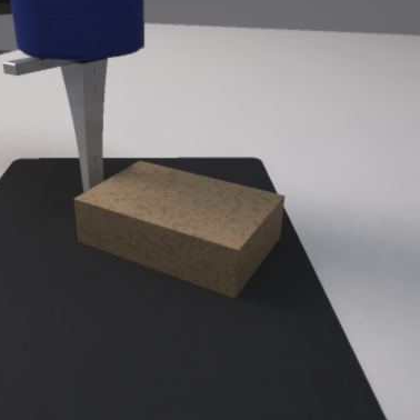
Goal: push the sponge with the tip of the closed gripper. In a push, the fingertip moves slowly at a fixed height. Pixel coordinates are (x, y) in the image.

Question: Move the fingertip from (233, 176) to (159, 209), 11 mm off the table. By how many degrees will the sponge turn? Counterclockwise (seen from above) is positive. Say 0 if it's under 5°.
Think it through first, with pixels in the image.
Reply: In the image, it goes mostly left.
The center of mass is at (179, 218). Projected to the push's height, it's at (179, 224).
The push's line passes above the center of mass.
Pushing left, above the center of mass, turns it counterclockwise.
Answer: 23
